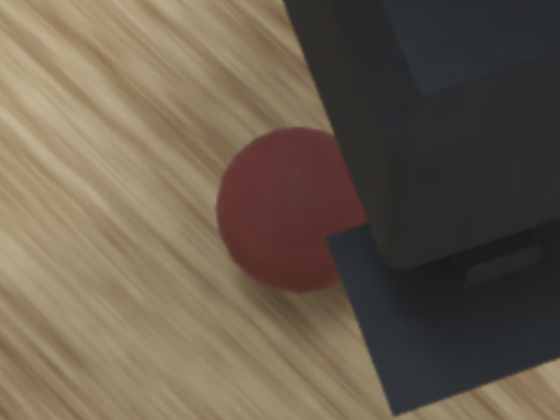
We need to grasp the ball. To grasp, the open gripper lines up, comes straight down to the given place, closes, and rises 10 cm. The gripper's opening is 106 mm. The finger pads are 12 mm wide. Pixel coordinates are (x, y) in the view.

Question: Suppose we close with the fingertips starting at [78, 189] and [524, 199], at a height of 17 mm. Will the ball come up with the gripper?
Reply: Yes
